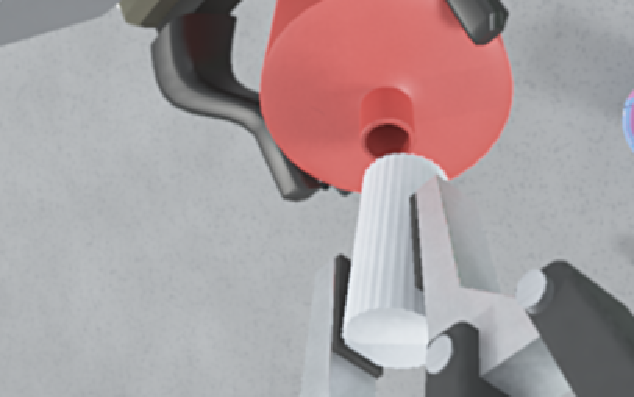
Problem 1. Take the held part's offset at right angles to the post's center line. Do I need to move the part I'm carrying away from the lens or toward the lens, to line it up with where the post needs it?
I need to move it toward the lens.
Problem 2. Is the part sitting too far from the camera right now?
Yes
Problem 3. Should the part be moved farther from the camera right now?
No
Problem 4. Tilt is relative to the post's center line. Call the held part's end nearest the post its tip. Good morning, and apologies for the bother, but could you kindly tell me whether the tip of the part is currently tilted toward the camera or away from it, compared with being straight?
Toward
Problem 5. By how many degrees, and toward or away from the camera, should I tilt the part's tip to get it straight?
6 degrees, away from the camera.
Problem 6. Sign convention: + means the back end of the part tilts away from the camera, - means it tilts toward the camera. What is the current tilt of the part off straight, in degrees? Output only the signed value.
+6
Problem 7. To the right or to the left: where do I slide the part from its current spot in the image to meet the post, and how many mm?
To the left, 3.0 mm
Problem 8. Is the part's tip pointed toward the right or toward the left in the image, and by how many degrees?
Toward the right, 6°
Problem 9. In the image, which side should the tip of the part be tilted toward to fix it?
Left
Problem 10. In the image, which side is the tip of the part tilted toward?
Right
